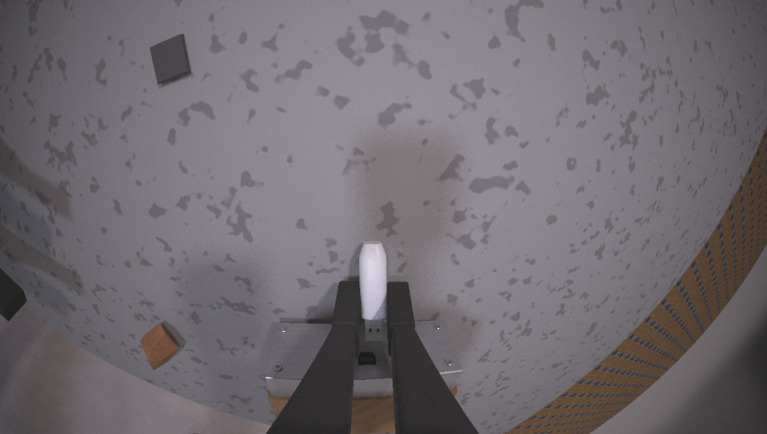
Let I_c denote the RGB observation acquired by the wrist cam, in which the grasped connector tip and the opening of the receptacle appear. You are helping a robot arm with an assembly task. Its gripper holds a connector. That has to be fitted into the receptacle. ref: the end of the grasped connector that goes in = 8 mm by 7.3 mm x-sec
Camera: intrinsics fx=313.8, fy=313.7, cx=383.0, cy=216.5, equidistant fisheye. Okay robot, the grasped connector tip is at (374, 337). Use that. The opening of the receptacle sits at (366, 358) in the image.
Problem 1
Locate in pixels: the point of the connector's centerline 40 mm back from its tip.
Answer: (372, 256)

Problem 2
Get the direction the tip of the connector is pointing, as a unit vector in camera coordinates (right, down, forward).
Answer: [0.01, 1.00, 0.09]

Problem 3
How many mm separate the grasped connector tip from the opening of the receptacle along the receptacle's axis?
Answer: 8 mm

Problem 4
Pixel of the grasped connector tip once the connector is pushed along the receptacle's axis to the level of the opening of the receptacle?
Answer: (373, 347)

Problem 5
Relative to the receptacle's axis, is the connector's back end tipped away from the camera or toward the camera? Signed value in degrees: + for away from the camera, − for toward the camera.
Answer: 23

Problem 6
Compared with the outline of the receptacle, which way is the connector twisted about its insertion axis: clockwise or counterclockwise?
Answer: It's twisted clockwise.

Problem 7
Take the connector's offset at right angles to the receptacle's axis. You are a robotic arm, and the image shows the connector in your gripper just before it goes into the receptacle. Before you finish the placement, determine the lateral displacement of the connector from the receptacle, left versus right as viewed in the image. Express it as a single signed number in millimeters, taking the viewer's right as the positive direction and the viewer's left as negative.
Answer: +3 mm

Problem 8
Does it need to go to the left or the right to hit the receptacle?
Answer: left

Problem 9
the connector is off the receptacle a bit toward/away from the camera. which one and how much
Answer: away, 7 mm

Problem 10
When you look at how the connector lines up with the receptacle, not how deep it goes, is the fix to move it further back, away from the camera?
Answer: No

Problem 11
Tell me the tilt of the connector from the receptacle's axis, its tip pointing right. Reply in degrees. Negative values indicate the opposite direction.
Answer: 6

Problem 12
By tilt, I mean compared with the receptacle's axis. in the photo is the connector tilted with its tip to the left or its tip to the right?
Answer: right

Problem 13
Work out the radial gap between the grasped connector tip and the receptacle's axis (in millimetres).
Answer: 8 mm
